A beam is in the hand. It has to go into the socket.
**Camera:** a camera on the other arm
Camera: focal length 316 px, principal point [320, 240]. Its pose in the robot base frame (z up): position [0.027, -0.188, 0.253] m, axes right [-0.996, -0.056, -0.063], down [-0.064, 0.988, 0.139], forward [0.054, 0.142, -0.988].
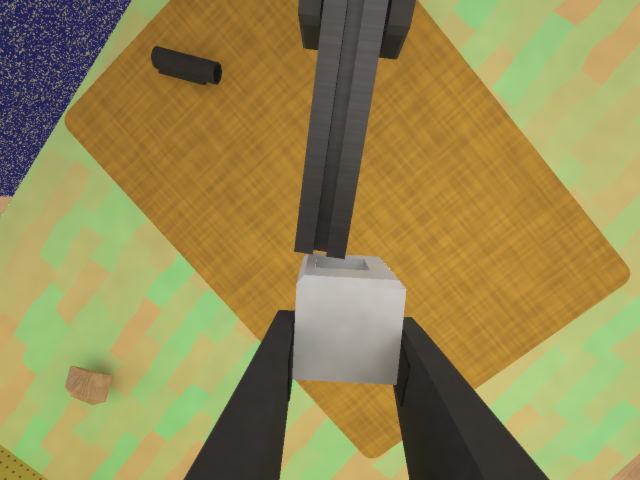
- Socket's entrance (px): [341, 262]
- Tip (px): [320, 247]
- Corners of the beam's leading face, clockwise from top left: [300, 237], [344, 244], [344, 259], [293, 251]
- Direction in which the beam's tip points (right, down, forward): [-0.14, 0.95, 0.28]
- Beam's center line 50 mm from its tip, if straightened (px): [330, 77]
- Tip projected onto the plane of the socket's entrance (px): [320, 264]

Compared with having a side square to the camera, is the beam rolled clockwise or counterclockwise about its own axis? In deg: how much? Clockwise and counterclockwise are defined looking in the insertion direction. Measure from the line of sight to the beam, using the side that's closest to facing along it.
Clockwise, 1 deg

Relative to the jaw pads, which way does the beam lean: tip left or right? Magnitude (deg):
Left, 1 deg

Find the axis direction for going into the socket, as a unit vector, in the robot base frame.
[0.00, 1.00, -0.02]

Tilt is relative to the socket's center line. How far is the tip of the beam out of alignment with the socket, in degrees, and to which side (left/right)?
5 degrees, left

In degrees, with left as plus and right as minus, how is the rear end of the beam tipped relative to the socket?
-5°

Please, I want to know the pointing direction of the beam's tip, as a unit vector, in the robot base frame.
[0.09, 0.99, -0.14]

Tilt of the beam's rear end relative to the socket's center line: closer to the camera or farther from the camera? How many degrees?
Closer, 7 deg

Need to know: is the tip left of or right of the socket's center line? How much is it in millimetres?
Left, 6.8 mm

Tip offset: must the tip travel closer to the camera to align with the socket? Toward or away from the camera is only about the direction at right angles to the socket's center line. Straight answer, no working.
No

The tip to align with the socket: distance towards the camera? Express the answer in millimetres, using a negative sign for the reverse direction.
-4.0

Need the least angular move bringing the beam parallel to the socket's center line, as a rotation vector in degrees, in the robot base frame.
[7, 0, 5]

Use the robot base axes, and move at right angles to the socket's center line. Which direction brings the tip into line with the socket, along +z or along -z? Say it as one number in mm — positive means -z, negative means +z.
4.1

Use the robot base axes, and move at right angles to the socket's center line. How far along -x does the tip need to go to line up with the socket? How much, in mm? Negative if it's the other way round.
6.8

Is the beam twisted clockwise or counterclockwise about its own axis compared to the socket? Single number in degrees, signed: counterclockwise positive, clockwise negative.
-3
